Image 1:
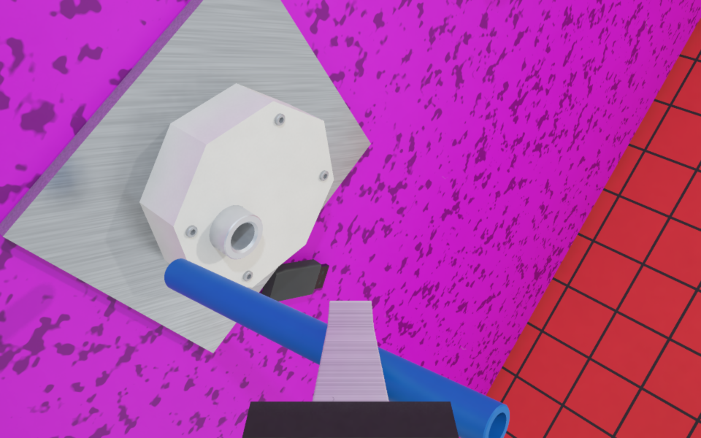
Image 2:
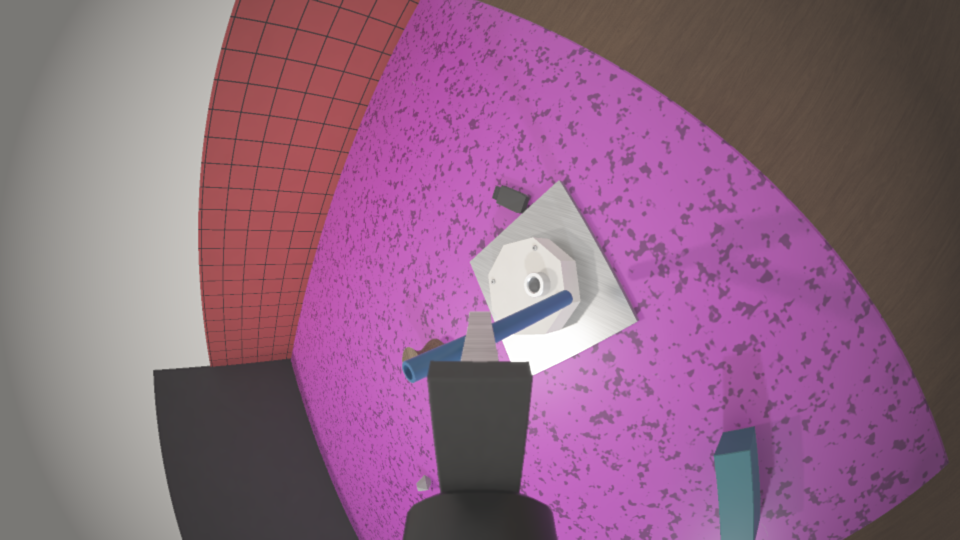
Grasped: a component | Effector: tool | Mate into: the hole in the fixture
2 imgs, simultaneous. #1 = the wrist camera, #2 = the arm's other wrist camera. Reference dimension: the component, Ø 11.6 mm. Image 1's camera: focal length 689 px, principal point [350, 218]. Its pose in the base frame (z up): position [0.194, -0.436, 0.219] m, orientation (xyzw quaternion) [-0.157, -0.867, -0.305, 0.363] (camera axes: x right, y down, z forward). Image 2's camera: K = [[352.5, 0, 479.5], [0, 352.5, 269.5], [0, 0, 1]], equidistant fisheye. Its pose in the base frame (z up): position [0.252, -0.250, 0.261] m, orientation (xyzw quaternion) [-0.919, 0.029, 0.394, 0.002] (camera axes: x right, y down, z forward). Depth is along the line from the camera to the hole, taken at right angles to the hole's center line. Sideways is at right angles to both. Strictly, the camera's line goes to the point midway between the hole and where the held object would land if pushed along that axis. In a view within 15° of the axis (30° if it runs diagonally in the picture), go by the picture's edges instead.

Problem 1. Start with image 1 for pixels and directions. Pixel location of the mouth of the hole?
[244, 237]

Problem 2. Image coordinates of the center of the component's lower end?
[178, 274]

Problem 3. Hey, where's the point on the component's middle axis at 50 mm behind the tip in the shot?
[270, 318]

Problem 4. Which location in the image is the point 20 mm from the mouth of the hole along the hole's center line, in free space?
[278, 260]

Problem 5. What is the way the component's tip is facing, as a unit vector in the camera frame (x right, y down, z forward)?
[-0.73, -0.22, 0.64]

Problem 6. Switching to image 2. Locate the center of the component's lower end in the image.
[566, 297]

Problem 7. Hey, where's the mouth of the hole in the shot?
[533, 284]

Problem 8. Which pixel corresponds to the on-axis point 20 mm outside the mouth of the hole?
[517, 286]

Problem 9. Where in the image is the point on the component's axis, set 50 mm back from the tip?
[520, 320]

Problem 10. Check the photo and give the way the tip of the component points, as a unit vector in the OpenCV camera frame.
[0.73, -0.22, 0.64]

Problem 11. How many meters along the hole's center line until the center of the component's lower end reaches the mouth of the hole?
0.0066 m

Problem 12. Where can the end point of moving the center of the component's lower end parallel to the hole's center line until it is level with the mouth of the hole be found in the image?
[570, 296]

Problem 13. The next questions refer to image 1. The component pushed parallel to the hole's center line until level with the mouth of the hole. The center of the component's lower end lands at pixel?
[167, 265]

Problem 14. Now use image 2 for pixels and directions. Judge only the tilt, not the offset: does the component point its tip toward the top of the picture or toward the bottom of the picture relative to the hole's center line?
Up

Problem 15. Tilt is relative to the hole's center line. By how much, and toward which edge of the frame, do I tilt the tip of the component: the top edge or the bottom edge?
11° toward the bottom edge

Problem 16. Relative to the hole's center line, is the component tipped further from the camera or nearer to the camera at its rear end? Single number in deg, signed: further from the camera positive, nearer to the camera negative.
+4

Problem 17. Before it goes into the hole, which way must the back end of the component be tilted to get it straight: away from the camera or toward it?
The back end must be tilted 4° toward the camera.

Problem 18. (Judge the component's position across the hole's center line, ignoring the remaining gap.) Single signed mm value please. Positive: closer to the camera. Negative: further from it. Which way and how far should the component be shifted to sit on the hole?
-33.5

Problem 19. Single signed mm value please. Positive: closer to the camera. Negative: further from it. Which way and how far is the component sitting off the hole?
33.5

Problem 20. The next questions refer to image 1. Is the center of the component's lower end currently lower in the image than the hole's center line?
Yes

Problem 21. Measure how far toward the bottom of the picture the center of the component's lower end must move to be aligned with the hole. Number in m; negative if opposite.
-0.0254
